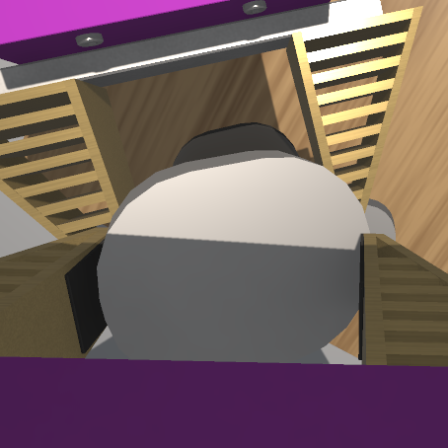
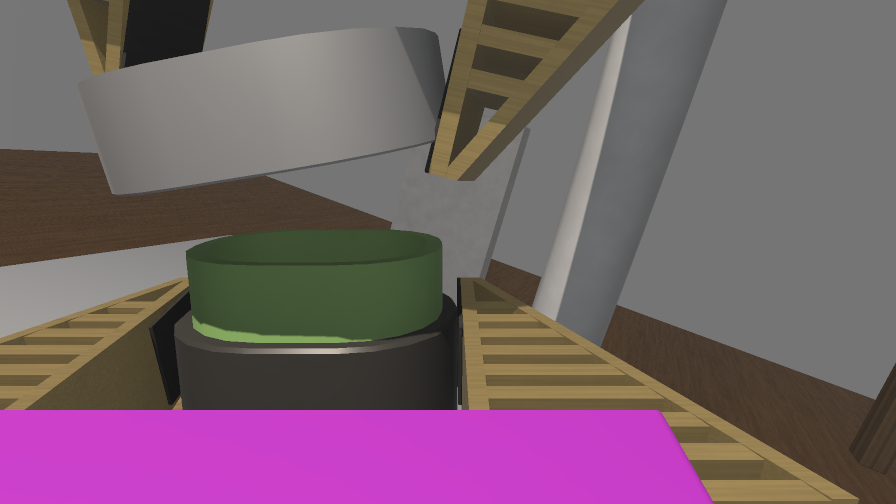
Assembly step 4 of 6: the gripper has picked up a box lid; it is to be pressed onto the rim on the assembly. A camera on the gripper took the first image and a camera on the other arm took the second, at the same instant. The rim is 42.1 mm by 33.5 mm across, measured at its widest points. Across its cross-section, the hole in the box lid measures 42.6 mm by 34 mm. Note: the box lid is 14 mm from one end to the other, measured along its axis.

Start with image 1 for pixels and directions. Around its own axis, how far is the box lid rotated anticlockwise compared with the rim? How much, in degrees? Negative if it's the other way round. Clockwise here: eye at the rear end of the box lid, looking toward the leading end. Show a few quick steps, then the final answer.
Across its leading end, its midline runs from (109, 282) to (346, 224)
Matched to the rim, that would run from (112, 292) to (344, 215)
So it's rolled about 5° clockwise
=> -5
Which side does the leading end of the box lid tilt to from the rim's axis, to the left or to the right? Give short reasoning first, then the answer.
Leading end at (236, 251)
10 mm back along its center line: (245, 266)
If it were straight, that would be at (237, 273)
The difference has a component of 7.9 px to the right
At about 5.62 px/mm, that's 7.9 / 5.62 = 1.4 mm
Its rear end leans asin(1.4 / 10) = 8° that way, so its leading end points to the left
=> left
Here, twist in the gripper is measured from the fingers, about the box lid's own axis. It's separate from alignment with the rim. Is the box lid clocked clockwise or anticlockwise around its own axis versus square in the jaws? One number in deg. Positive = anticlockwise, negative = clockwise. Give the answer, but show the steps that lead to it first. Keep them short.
Across its leading end, its midline runs from (109, 282) to (346, 224)
Square in the fingers, that would run from (105, 262) to (347, 241)
So it's rolled about 9° anticlockwise
=> 9
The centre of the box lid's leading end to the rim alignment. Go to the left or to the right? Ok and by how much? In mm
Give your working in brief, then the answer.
Leading end at (236, 251), rim at (245, 266)
Gap along the axis ≈ 14.3 mm
Pushed straight on, it lands at (236, 226)
Its miss has a component of 7.0 px to the left
Scale that way ≈ 4.45 px/mm
Offset = 7.0 / 4.45 = 1.6 mm
=> 1.6 mm right
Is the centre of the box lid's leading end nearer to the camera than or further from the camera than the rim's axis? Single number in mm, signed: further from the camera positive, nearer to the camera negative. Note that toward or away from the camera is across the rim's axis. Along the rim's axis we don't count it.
-10.2
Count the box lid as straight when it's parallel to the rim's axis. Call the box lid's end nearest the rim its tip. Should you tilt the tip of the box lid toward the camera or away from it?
toward
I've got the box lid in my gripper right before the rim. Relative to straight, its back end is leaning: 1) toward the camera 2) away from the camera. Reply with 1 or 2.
1
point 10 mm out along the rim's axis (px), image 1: (246, 286)
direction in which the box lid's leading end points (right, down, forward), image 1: [-0.37, -0.18, 0.91]
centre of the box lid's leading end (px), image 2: (295, 161)
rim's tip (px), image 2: (321, 243)
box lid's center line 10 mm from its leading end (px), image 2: (278, 91)
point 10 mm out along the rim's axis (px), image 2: (318, 185)
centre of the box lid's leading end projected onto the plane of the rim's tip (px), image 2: (300, 255)
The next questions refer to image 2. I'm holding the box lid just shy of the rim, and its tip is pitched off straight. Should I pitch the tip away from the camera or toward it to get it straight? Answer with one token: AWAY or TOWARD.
TOWARD
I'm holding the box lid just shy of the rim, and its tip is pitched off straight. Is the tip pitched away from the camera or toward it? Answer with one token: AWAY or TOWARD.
AWAY
